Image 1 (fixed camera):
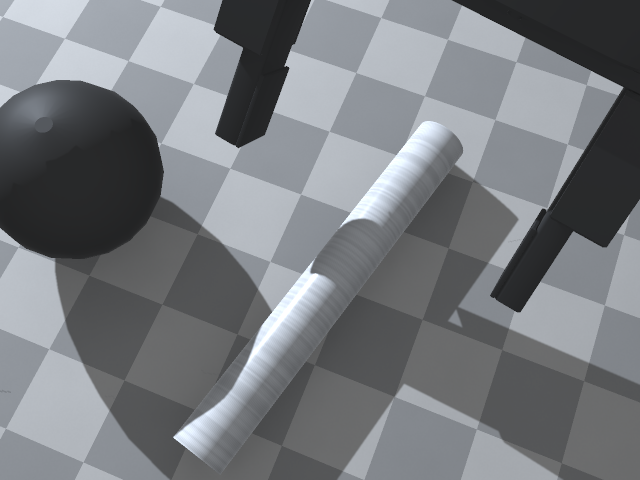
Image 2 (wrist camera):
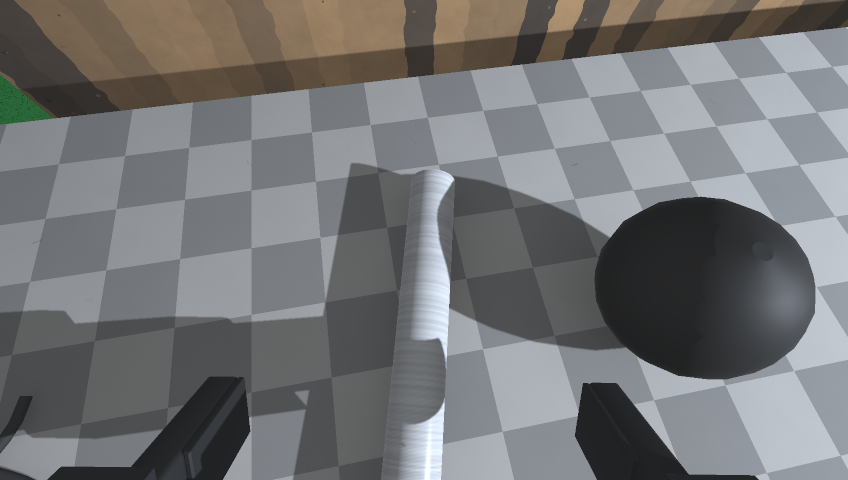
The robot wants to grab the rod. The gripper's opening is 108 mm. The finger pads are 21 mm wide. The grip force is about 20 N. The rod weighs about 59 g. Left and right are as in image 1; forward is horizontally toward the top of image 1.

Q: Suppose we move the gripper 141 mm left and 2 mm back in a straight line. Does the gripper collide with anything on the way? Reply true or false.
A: true
